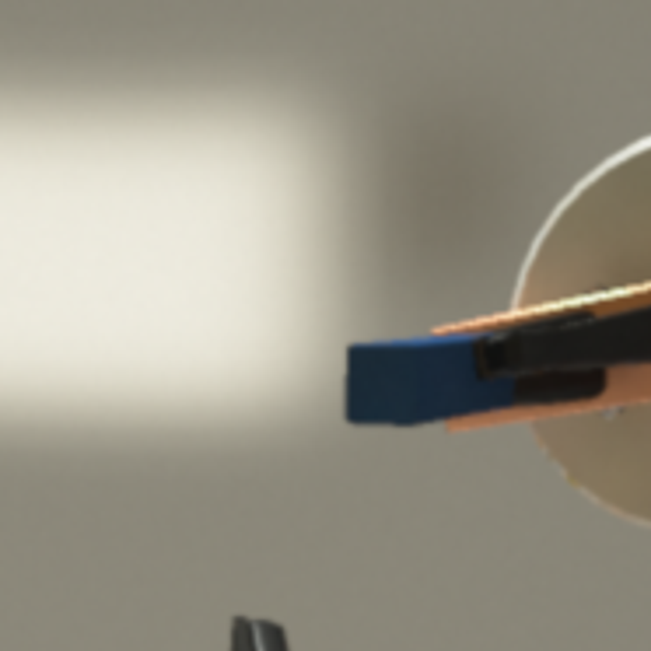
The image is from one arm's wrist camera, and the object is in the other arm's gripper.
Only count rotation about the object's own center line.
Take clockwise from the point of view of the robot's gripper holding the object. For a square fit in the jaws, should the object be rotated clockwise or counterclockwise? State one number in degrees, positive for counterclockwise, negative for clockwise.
-11

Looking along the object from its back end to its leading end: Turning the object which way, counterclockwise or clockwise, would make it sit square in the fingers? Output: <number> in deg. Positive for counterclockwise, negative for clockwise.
-11

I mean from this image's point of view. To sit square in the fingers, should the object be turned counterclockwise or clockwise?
counterclockwise

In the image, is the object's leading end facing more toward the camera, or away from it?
toward
